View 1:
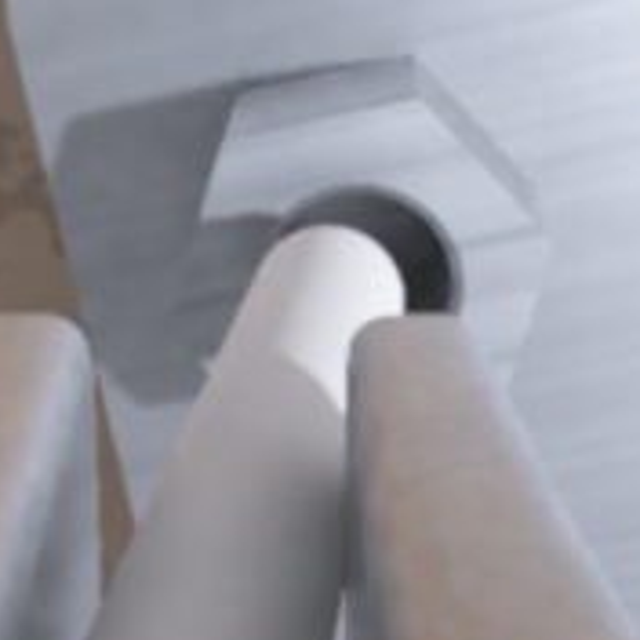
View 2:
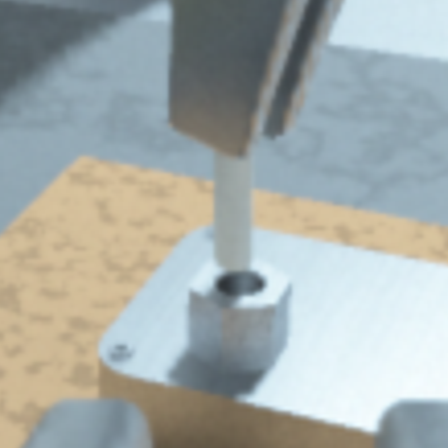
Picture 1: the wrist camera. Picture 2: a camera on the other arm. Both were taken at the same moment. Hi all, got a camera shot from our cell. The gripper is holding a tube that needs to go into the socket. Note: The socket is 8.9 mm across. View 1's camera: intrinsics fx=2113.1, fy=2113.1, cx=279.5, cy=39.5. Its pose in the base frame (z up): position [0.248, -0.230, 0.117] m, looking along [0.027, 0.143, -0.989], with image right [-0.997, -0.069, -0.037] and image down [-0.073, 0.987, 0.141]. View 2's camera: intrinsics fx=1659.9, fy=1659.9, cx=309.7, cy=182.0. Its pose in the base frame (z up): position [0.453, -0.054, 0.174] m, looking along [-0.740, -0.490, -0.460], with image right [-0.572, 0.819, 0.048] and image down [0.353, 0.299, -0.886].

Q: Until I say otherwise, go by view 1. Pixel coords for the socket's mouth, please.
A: (359, 285)

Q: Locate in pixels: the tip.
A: (327, 298)

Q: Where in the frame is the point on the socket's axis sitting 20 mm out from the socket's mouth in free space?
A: (359, 421)

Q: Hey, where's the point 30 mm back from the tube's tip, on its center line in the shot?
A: (239, 565)

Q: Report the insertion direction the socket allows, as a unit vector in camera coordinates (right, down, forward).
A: [0.04, -0.14, 0.99]

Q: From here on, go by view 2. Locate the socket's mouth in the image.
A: (240, 282)

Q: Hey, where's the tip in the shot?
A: (233, 261)

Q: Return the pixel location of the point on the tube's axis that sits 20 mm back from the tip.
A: (233, 164)

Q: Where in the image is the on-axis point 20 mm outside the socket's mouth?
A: (243, 183)

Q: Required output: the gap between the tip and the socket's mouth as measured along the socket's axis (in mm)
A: 4.9 mm

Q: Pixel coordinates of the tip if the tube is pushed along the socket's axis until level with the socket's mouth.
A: (232, 284)

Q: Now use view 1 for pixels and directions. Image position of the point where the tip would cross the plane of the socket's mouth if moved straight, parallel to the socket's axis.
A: (329, 271)

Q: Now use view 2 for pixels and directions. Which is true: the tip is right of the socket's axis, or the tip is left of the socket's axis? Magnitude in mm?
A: Left, 1.3 mm

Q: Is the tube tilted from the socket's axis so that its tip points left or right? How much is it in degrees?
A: Right, 1.6 degrees

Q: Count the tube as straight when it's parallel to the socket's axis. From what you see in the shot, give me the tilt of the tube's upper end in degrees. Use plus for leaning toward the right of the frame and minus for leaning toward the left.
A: -1.6°

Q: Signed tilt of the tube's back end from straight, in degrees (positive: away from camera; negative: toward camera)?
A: -4.2°

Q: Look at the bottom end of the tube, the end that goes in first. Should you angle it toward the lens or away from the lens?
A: toward

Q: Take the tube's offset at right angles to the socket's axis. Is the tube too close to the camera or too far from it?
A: Too close

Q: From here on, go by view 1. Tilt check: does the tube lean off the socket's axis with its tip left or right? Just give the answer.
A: Right

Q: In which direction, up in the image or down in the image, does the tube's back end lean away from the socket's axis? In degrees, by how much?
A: Down, 0.9 degrees
